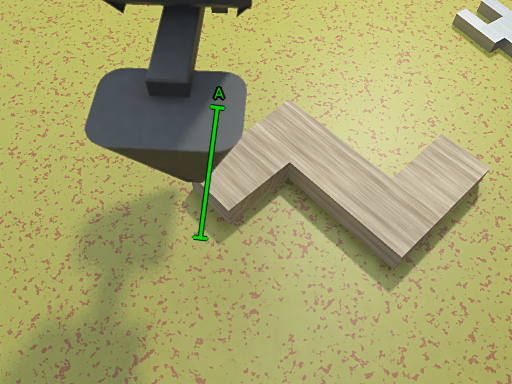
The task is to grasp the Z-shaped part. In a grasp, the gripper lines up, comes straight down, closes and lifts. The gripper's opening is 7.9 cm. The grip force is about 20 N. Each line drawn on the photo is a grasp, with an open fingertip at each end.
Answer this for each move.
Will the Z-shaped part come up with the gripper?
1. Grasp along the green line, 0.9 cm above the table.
No.
